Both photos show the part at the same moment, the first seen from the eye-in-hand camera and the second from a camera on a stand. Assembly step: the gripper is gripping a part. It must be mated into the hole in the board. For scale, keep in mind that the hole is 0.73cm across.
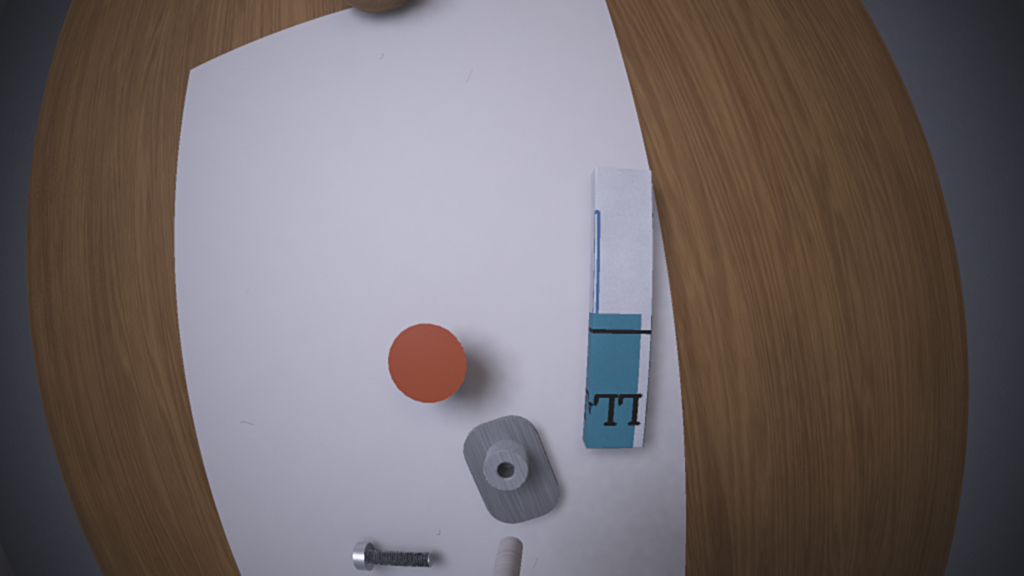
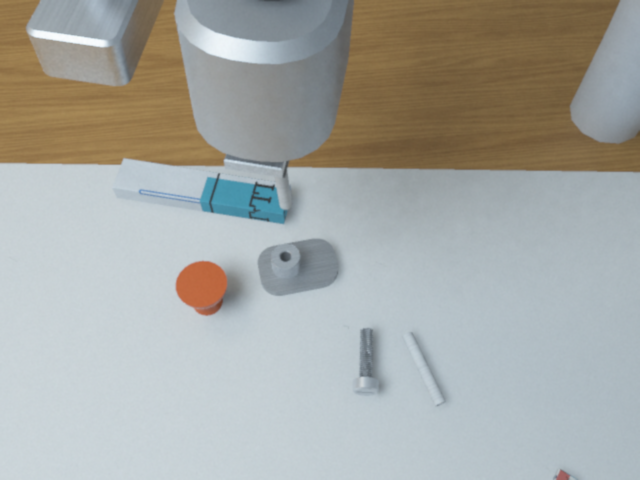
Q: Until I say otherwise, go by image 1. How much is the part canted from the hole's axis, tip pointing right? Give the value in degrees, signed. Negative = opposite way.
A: 3

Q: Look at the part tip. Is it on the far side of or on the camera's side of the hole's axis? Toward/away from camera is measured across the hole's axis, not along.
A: far side

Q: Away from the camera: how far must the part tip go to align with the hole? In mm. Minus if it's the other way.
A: -1.6

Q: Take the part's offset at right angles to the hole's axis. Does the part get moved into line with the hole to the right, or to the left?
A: left

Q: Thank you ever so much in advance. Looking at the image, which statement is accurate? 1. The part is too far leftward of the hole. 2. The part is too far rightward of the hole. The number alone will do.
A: 2
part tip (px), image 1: (511, 546)
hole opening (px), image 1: (505, 470)
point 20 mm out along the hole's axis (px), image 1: (503, 491)
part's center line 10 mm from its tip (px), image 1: (507, 564)
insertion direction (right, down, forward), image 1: [0.03, 0.04, 1.00]
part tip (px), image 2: (286, 204)
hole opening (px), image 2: (285, 256)
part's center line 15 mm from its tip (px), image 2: (283, 190)
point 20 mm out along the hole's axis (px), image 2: (284, 240)
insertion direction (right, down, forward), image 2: [-0.01, 0.50, 0.87]
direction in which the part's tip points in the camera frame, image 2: [0.03, 0.46, 0.89]
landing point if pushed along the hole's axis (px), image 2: (289, 251)
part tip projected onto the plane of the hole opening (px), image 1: (515, 475)

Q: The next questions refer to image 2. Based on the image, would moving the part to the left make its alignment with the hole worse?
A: No

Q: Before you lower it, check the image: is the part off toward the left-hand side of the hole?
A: No

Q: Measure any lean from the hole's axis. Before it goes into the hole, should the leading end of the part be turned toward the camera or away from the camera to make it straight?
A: toward

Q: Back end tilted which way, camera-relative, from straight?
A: Toward the camera.
